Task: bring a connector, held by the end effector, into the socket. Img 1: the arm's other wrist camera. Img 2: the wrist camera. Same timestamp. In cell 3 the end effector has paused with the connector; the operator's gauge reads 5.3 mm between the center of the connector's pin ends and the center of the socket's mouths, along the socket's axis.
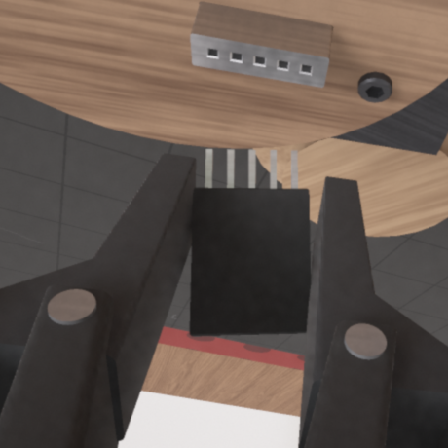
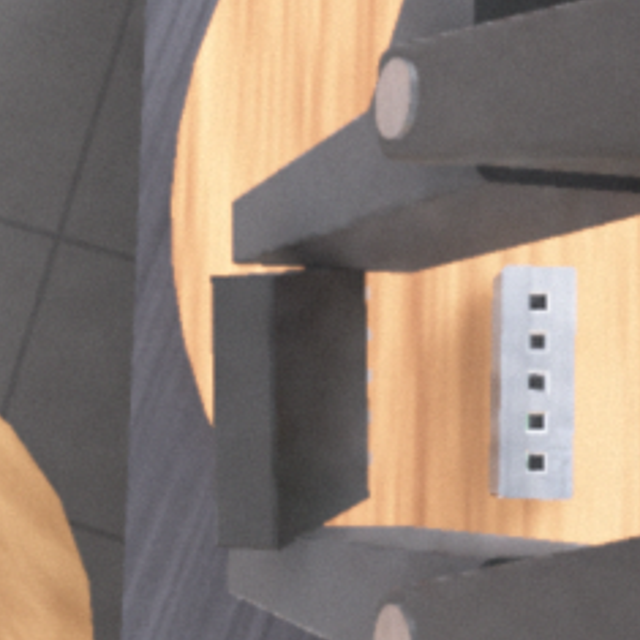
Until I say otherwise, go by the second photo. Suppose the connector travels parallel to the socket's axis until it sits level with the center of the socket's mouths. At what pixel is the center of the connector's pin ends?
x=363, y=378

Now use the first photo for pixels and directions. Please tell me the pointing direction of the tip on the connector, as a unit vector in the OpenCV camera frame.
[-0.03, -0.98, 0.20]

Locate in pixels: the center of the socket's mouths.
x=259, y=61

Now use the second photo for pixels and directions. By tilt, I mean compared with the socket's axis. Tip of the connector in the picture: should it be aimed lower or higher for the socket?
lower

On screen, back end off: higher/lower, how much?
Lower, 8°

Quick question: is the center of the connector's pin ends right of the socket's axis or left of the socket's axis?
left

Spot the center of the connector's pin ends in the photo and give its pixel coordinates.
x=365, y=375

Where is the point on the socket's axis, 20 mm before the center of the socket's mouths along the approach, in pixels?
x=578, y=368

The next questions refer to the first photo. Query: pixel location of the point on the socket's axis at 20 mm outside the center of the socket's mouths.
x=238, y=170

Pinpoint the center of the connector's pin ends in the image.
x=252, y=150

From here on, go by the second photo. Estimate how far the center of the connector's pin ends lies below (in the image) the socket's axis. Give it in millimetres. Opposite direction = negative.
-0.4

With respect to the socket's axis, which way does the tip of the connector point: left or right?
right

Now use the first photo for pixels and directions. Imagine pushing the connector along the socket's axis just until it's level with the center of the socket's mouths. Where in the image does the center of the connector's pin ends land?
x=256, y=126

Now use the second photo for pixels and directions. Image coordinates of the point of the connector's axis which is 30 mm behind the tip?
x=243, y=412

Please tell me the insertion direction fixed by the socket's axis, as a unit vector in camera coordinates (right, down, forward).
[0.10, 0.09, 0.99]

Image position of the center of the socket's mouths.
x=537, y=381

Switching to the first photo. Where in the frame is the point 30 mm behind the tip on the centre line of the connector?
x=251, y=333

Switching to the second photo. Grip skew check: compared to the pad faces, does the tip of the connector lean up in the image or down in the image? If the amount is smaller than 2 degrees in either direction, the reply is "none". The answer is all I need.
up

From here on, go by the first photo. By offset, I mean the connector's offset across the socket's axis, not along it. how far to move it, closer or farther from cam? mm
closer, 15.0 mm

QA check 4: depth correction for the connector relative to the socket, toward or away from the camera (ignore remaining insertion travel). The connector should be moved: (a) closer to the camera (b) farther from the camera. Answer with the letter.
a
